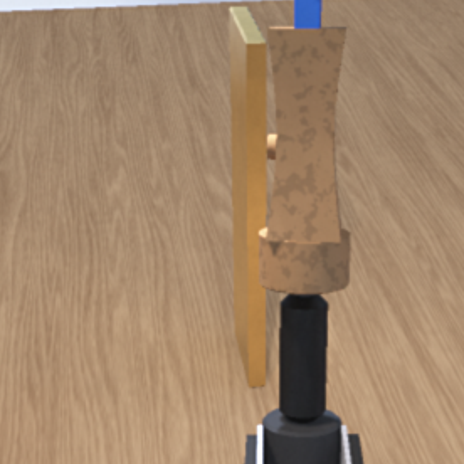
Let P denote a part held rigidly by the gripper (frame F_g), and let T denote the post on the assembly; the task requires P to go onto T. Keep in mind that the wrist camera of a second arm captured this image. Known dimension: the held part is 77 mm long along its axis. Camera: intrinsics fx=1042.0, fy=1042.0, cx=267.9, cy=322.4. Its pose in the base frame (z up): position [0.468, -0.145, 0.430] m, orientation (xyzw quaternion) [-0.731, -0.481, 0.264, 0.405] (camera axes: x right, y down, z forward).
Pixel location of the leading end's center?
(303, 283)
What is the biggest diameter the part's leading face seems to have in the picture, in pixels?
90 px
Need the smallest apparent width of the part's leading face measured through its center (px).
23 px
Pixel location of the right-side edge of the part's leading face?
(349, 283)
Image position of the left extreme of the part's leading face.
(258, 282)
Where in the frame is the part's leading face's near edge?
(303, 295)
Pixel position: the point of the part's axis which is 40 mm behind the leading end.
(307, 49)
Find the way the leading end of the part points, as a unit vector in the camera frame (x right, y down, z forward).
[-0.01, 0.96, 0.29]
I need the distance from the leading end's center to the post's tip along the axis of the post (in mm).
3.0 mm
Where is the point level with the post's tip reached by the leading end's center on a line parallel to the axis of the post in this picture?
(303, 299)
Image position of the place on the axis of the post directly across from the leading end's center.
(304, 277)
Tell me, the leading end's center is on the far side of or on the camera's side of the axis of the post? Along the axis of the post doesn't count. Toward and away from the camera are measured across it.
Camera's side
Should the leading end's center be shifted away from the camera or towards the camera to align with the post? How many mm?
Away, 4.4 mm
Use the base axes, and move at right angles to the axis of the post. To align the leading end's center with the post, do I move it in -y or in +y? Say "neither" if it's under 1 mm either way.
+y
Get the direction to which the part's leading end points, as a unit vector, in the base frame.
[0.24, -0.11, -0.96]
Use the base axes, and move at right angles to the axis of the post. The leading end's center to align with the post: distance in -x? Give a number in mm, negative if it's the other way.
+3.8
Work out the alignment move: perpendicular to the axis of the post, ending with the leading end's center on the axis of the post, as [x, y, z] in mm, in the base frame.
[-3.8, 1.9, -1.2]
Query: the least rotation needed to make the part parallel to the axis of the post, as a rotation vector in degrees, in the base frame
[0, 0, 0]
